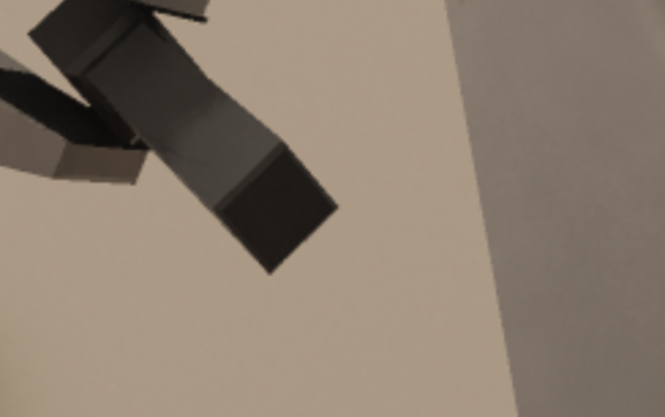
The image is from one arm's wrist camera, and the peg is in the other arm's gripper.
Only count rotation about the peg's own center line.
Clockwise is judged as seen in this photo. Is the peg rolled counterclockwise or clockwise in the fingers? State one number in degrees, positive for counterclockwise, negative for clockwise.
-27
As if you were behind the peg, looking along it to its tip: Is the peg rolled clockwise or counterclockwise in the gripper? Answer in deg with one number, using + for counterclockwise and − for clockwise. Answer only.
27
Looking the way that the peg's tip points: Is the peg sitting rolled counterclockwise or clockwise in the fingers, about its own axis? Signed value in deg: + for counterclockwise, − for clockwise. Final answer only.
27
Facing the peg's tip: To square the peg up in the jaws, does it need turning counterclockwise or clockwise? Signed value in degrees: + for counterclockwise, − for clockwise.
27
